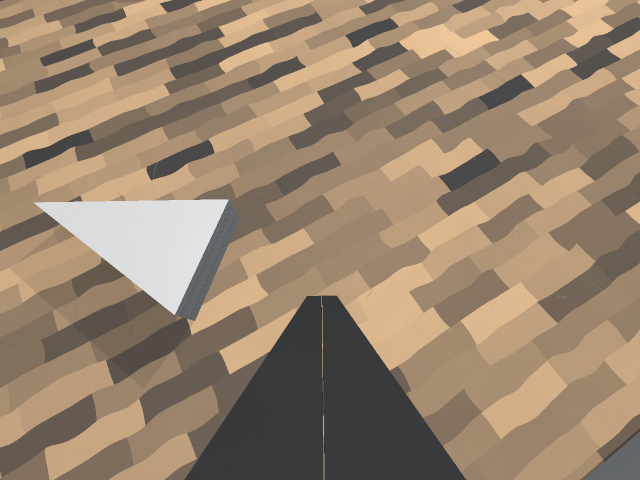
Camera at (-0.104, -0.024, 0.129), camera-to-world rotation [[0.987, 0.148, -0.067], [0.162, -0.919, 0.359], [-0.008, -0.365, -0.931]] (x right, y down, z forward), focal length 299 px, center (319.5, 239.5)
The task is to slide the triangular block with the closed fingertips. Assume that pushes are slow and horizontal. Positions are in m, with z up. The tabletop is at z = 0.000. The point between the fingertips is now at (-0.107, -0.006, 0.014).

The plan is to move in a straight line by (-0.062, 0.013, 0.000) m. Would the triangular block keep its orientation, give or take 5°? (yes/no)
yes

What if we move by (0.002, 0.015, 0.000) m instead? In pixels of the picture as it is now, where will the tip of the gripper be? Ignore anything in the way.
(333, 269)
